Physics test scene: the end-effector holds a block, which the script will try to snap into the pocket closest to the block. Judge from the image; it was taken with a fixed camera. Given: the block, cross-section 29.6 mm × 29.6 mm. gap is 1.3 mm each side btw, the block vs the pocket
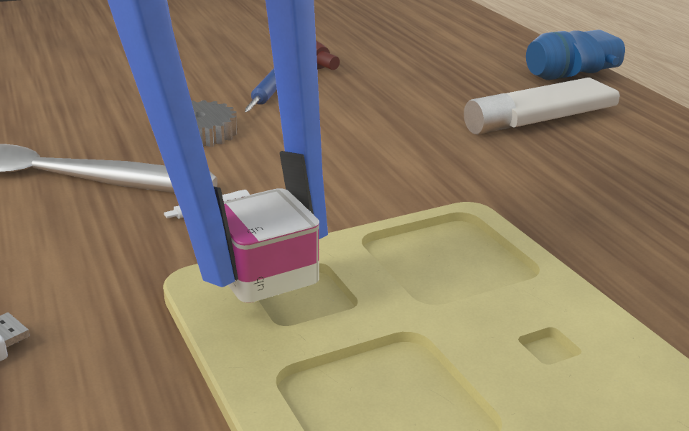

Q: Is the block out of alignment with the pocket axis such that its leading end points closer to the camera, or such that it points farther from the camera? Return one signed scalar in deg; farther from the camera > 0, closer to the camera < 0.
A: 0

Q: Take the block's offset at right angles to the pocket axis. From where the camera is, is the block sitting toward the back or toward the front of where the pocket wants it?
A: front

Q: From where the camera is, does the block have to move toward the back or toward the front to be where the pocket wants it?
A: back

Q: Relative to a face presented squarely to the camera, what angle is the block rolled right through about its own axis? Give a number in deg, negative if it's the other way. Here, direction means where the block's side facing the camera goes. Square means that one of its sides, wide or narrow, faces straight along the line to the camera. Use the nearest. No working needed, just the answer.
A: 23

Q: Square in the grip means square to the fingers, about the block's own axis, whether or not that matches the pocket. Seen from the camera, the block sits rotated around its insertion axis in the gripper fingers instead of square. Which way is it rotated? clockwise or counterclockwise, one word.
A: clockwise

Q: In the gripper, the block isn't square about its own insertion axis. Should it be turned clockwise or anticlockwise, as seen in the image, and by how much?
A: anticlockwise, 17°

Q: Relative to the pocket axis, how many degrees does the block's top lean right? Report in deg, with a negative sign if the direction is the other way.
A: 0
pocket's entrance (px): [302, 292]
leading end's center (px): [265, 272]
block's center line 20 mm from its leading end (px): [263, 222]
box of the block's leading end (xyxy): [210, 241, 323, 306]
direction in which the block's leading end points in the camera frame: [-0.02, 0.87, 0.49]
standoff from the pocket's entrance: 11.8 mm
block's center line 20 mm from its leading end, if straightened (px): [264, 222]
